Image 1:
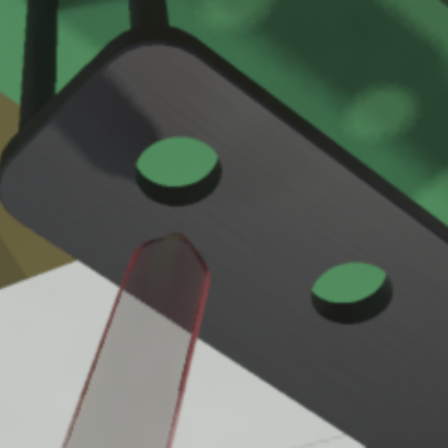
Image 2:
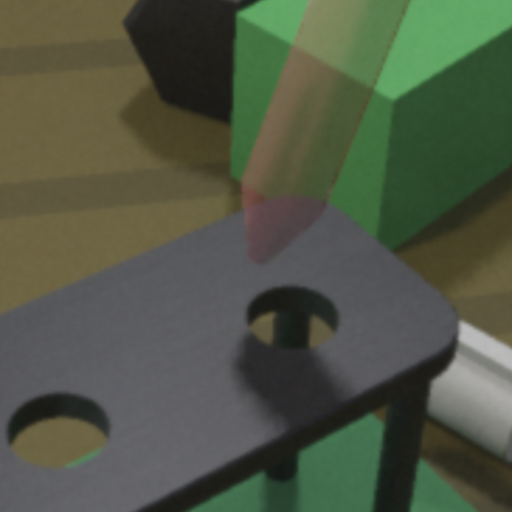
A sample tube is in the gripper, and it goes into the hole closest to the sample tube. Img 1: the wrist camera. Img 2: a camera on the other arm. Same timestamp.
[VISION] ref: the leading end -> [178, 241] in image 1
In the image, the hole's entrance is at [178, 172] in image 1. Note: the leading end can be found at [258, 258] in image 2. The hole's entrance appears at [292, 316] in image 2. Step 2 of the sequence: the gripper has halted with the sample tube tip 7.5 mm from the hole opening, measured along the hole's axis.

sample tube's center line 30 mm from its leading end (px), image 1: [136, 383]
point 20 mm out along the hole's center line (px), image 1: [191, 287]
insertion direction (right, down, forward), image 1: [0.00, -0.47, 0.88]
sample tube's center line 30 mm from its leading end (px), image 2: [351, 22]
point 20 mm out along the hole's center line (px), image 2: [303, 179]
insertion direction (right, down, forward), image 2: [-0.07, 0.74, 0.67]
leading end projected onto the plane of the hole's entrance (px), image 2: [255, 307]
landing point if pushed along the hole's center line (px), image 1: [174, 200]
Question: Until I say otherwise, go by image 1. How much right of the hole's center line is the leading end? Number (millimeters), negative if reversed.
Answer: -0.9
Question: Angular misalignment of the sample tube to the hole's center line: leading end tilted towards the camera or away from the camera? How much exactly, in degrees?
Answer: away, 15 degrees
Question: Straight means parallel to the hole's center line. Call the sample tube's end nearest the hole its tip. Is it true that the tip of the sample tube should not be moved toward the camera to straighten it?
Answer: No
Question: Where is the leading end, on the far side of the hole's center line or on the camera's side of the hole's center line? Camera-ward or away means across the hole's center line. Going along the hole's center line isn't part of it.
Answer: far side
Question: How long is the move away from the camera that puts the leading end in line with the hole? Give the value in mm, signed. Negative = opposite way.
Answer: -4.4
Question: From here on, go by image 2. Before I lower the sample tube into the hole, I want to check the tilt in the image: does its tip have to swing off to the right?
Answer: Yes
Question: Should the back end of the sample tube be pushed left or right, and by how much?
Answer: Left, 16°
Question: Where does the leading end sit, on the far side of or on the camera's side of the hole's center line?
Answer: far side
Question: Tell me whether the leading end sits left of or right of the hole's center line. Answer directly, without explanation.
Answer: left
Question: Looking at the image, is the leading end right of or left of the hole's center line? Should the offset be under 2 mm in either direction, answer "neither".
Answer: left
